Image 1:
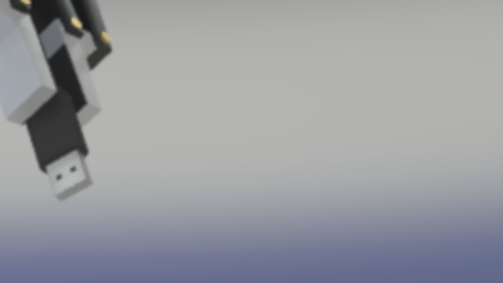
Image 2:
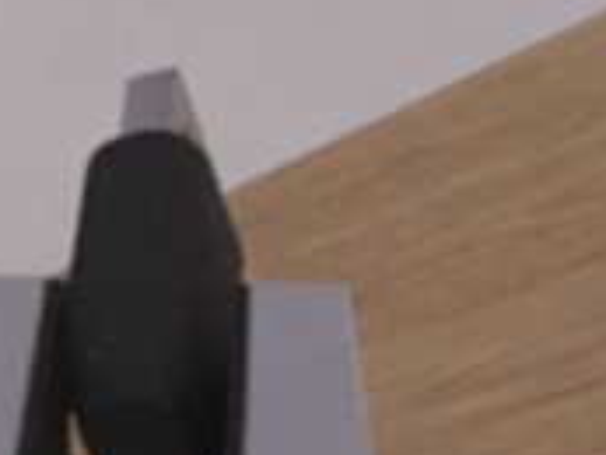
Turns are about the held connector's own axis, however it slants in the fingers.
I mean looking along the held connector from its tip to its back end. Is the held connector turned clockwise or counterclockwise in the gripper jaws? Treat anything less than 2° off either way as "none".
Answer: Clockwise
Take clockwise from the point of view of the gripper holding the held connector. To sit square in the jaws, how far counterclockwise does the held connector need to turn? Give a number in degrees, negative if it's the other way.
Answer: -17
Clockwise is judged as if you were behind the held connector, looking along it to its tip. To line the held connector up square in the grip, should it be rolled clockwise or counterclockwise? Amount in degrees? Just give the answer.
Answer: 17° clockwise
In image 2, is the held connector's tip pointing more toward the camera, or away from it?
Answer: Away
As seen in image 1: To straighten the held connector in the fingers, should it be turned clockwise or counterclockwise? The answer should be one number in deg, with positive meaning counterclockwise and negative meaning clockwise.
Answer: 17
